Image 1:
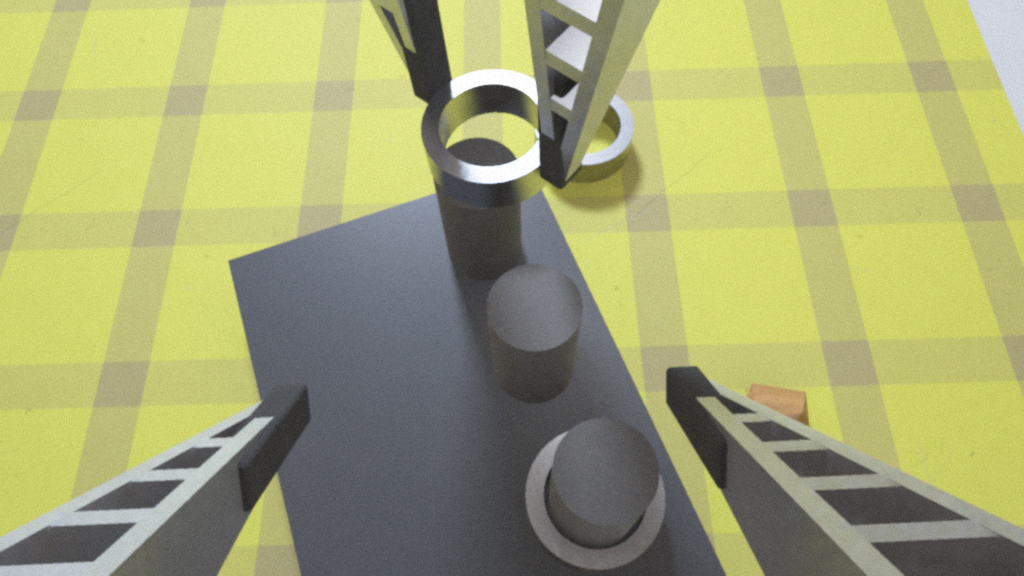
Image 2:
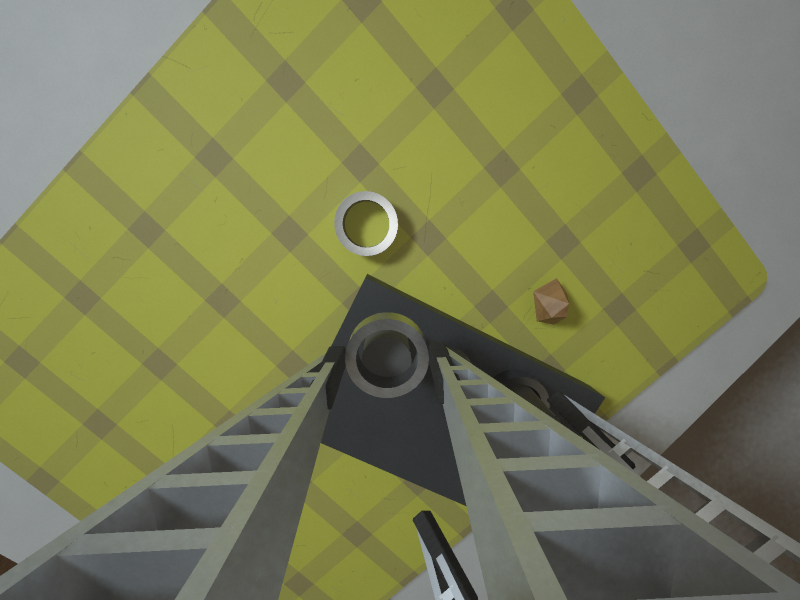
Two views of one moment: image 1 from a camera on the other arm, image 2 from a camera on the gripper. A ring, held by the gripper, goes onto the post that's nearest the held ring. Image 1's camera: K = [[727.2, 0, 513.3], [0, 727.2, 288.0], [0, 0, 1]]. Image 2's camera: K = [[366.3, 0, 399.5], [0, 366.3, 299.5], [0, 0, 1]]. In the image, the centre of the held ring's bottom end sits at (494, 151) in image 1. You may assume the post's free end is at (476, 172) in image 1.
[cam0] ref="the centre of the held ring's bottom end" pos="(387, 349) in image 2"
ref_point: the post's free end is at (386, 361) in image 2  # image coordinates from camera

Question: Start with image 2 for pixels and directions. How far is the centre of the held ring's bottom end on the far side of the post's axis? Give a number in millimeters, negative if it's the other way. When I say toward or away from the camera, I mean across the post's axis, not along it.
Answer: -6

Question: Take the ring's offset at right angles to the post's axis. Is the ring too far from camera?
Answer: No

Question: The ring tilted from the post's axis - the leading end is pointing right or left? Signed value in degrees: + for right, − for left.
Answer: 1

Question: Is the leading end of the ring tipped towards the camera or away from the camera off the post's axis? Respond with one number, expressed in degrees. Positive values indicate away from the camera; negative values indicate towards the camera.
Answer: -2

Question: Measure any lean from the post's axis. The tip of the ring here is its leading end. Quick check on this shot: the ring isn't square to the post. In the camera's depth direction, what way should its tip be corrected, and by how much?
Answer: Away from the camera, 2°

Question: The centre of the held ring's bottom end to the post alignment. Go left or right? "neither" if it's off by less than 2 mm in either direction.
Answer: neither
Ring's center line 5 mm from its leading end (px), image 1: (492, 138)
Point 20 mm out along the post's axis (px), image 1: (469, 115)
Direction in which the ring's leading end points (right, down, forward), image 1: [0.05, 0.43, 0.90]
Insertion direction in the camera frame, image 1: [0.02, 0.44, 0.90]
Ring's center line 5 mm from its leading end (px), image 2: (387, 354)
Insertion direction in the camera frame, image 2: [-0.04, -0.19, 0.98]
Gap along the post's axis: 2 mm
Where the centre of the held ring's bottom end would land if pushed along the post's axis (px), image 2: (387, 347)
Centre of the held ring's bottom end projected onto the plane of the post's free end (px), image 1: (494, 158)
